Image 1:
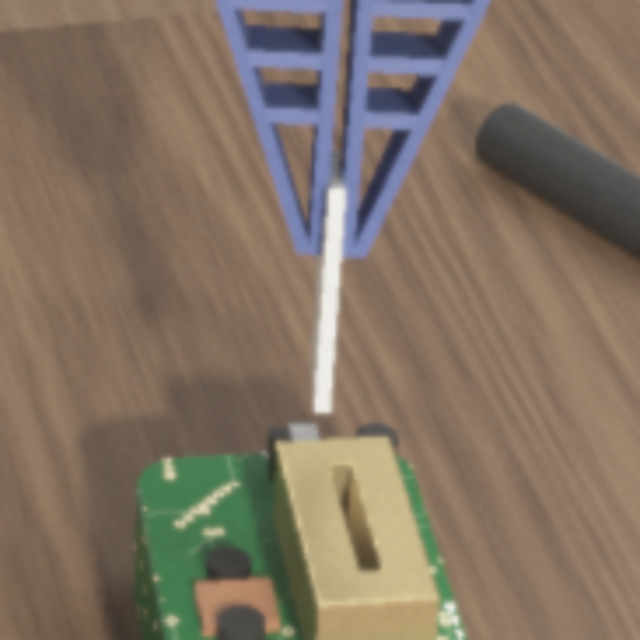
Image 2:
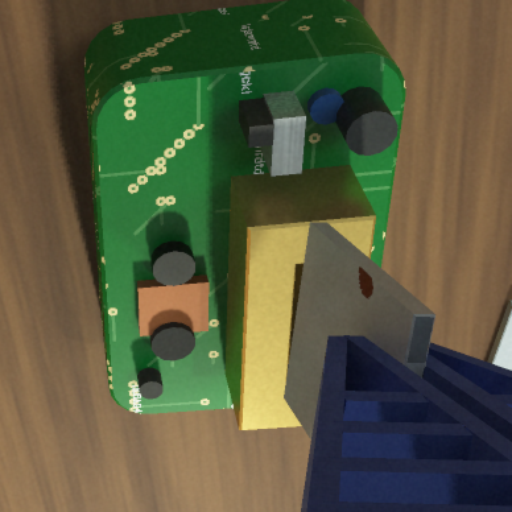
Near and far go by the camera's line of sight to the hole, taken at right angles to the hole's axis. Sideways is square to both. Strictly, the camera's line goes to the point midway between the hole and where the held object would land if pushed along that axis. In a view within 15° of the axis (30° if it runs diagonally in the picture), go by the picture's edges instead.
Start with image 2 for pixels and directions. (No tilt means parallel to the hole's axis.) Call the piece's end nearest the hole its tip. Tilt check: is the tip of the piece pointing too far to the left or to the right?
left

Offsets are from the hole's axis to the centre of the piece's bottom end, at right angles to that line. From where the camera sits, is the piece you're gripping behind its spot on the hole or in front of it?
In front

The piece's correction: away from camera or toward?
Away from the camera.

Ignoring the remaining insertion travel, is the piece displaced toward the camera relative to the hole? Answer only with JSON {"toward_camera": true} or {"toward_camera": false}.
{"toward_camera": true}

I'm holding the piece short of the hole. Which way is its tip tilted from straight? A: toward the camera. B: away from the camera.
B

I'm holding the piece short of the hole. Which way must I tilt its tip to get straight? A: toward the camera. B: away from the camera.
A

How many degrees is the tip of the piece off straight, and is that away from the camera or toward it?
15°, away from the camera

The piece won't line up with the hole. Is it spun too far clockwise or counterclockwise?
It's spun 9° too far clockwise.
